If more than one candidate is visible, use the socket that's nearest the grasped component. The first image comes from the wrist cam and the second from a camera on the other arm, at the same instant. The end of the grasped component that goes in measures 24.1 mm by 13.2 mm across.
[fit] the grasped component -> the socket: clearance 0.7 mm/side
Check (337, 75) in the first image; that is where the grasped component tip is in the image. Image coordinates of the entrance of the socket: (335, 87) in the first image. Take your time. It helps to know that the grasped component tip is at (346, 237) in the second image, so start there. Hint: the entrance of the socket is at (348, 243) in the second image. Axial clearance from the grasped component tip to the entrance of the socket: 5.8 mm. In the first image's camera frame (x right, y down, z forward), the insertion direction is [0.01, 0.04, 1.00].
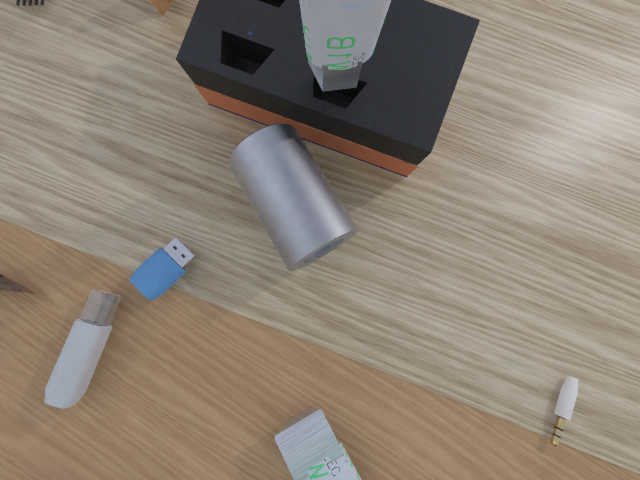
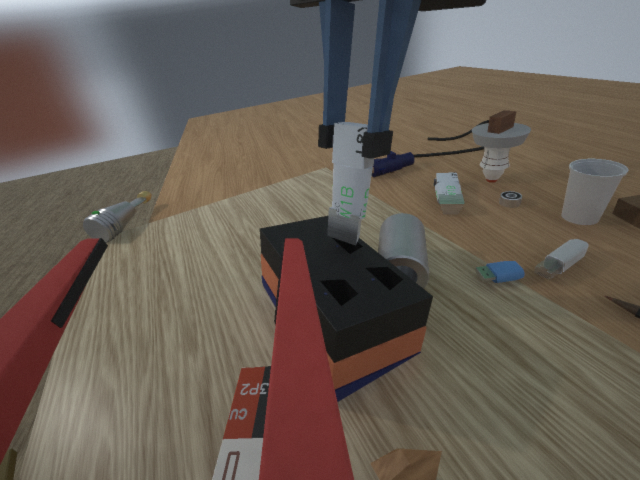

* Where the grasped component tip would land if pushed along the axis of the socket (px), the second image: (345, 244)
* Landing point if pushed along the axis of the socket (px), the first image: (337, 81)
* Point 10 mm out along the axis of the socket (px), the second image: (349, 231)
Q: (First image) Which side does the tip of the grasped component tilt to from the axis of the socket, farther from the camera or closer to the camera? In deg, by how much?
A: 2 degrees farther
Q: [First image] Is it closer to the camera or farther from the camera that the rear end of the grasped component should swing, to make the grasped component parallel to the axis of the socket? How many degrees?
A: 2 degrees farther
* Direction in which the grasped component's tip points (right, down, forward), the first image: [0.00, 0.00, 1.00]
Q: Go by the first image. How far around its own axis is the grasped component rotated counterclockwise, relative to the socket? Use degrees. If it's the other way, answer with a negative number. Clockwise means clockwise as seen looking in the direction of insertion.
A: 27
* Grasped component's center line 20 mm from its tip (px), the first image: (340, 48)
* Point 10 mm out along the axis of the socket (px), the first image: (335, 76)
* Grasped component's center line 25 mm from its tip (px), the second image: (349, 205)
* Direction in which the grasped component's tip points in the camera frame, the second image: [-0.04, 0.89, 0.45]
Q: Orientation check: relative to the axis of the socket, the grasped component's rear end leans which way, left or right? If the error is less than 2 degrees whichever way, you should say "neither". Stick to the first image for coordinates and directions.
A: neither
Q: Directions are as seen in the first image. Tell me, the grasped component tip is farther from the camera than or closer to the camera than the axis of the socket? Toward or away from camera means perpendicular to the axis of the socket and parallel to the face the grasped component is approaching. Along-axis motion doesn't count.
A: Farther
